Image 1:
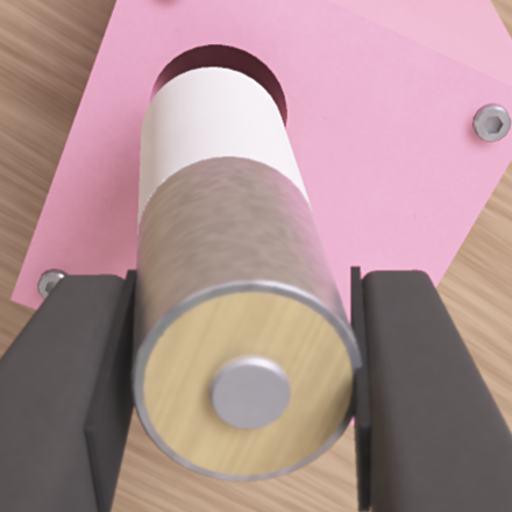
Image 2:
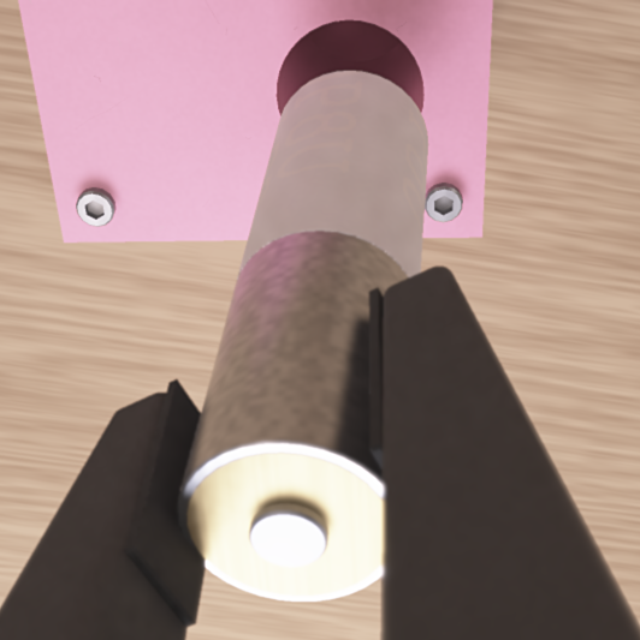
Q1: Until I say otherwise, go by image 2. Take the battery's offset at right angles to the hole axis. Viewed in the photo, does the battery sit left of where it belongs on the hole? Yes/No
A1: No
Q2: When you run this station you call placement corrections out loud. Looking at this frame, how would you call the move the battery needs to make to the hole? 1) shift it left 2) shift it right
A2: 1
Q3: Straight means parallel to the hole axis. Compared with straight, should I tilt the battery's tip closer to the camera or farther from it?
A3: Farther from the camera.
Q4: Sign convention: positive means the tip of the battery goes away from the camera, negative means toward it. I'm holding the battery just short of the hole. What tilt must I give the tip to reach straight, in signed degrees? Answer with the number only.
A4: 7
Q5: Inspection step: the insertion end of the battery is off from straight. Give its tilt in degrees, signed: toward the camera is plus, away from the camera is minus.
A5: 7°
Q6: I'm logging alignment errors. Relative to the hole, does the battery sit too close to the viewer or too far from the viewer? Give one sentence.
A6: It sits too far from the viewer.
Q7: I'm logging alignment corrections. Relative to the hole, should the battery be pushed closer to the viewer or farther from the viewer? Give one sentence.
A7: It should be pushed closer to the viewer.
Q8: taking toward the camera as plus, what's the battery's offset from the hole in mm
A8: -1.2 mm
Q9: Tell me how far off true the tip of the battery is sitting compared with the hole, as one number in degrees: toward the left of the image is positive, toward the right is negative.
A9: -3°
